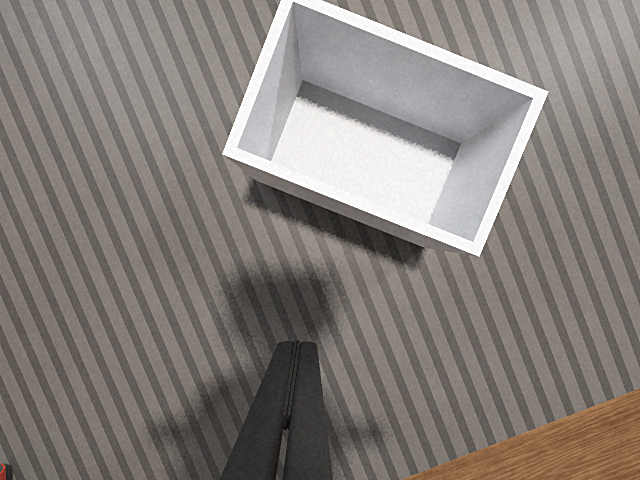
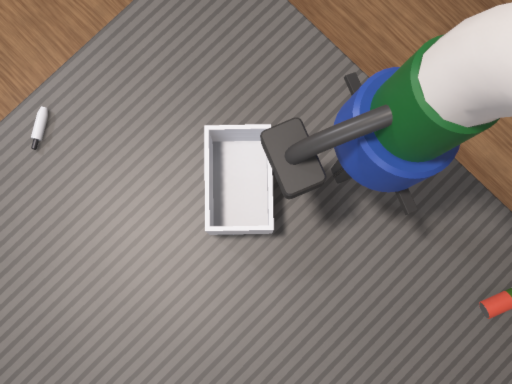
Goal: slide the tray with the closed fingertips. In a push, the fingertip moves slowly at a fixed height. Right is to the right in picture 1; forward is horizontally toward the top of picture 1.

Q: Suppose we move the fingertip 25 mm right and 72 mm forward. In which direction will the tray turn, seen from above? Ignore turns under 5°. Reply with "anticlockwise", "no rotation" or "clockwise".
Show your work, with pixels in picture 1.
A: The push goes from (297, 346) to (358, 177).
In picture 1, it goes mostly up.
The center of mass is at (369, 149). Projected to the push's height, it's at (375, 137).
The push's line passes through the center of mass.
Pushing up, through the center of mass, slides it with almost no turn.
Answer: no rotation

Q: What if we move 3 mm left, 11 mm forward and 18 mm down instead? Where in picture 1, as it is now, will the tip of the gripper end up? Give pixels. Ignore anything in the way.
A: (294, 309)

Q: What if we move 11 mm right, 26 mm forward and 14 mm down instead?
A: (323, 279)

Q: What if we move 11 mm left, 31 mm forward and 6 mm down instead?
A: (273, 272)

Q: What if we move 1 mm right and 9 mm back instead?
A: (301, 368)

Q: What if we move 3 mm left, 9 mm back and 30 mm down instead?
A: (297, 339)

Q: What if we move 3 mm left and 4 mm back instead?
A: (290, 356)
